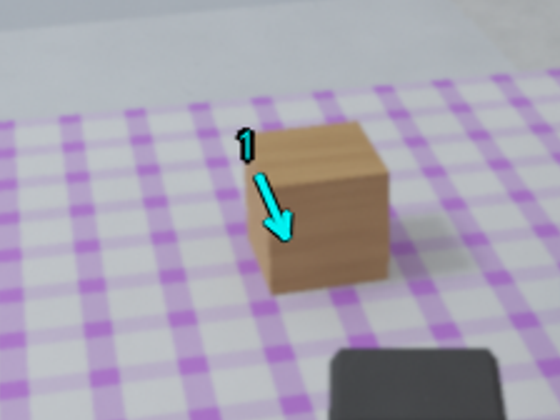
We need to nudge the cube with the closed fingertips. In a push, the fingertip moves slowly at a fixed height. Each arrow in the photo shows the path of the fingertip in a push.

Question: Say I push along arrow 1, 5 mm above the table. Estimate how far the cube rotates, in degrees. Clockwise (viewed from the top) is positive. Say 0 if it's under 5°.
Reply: -28
